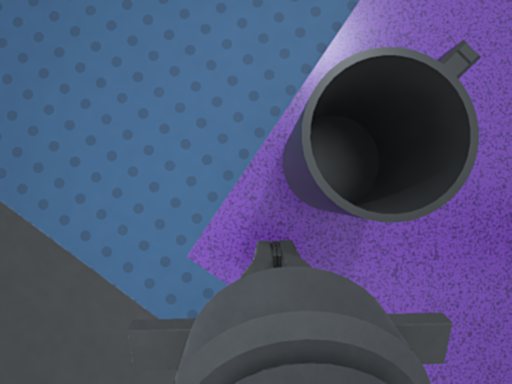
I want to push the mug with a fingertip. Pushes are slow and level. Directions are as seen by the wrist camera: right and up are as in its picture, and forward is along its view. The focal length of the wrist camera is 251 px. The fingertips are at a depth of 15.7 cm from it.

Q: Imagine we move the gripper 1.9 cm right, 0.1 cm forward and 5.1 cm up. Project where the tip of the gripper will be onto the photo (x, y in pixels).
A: [305, 172]

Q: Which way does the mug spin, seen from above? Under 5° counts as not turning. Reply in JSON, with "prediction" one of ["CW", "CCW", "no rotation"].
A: {"prediction": "CW"}

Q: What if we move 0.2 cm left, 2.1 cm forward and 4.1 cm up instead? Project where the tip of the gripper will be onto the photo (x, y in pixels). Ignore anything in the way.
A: [269, 189]

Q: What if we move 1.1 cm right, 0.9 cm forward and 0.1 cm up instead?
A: [290, 249]
